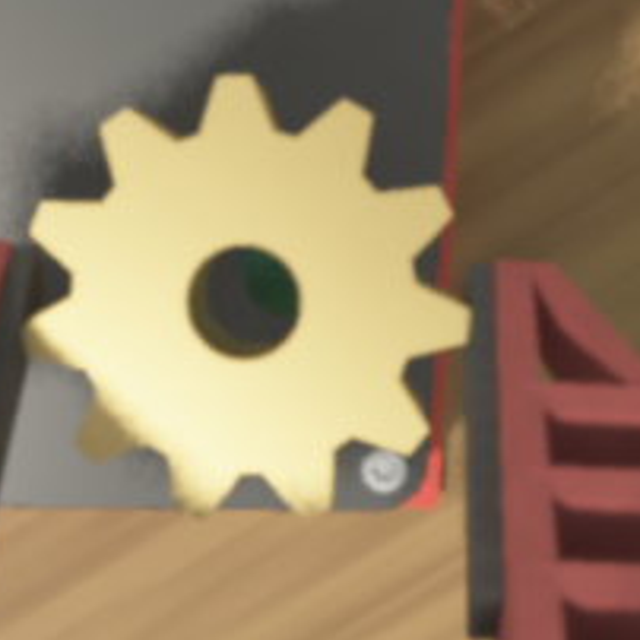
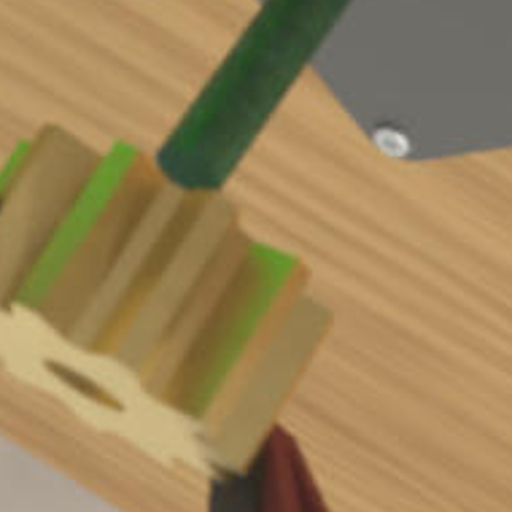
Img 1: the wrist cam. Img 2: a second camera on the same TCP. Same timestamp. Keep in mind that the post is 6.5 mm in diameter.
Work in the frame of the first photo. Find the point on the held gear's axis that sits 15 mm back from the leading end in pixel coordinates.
(244, 302)

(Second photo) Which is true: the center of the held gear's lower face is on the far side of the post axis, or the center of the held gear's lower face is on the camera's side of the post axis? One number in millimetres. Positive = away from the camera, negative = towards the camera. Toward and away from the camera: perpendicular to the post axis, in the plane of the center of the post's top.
0.8

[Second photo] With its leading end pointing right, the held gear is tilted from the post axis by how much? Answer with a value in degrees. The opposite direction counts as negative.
-3

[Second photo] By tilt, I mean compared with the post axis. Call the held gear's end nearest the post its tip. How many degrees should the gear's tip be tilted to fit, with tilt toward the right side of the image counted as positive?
3°

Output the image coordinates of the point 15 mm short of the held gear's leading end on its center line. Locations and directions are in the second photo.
(84, 381)

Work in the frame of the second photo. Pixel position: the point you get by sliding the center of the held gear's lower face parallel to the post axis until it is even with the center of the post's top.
(206, 192)

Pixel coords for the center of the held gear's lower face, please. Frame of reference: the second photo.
(175, 237)

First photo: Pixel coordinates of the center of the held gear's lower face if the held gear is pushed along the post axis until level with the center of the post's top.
(255, 280)

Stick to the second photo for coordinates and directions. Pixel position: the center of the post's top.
(187, 173)

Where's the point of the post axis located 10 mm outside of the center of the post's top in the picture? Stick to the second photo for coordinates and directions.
(126, 259)

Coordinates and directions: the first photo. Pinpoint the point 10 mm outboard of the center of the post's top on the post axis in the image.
(292, 298)

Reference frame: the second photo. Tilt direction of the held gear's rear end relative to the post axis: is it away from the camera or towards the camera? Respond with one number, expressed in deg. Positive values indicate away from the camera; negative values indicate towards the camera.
8

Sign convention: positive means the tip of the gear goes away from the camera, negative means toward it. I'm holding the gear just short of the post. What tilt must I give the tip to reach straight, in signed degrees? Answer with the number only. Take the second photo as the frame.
8

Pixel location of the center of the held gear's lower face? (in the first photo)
(257, 291)

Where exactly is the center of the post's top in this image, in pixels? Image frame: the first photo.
(285, 277)

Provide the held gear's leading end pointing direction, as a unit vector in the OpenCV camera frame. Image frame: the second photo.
[0.51, -0.84, 0.20]
